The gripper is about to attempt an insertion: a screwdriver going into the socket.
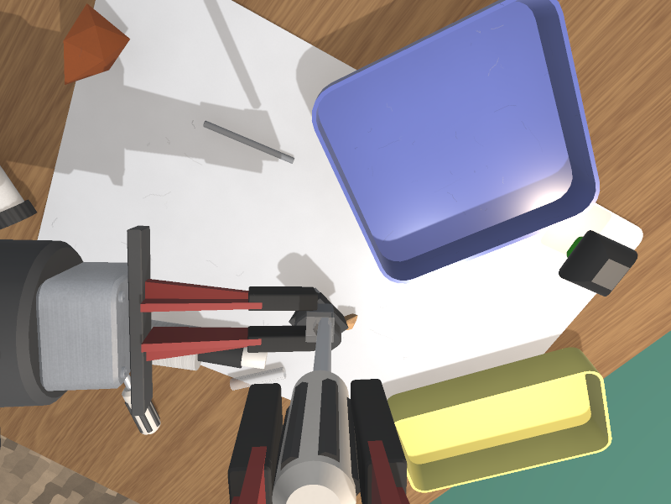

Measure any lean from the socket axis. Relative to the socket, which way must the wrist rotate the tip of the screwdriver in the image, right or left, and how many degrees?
Left, 3 degrees
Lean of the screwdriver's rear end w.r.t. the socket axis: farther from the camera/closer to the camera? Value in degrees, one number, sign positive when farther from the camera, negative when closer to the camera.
0
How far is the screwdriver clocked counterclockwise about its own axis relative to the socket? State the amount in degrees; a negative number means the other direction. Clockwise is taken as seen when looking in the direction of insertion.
4
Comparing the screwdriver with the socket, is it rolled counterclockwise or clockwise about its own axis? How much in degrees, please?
4 degrees counterclockwise
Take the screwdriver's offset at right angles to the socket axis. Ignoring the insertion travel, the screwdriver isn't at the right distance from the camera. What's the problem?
It's too close to the camera.
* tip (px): (325, 323)
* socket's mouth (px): (320, 329)
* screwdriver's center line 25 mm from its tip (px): (323, 342)
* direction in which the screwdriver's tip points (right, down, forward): [0.00, -0.15, 0.99]
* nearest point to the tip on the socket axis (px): (320, 332)
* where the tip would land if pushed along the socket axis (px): (324, 320)
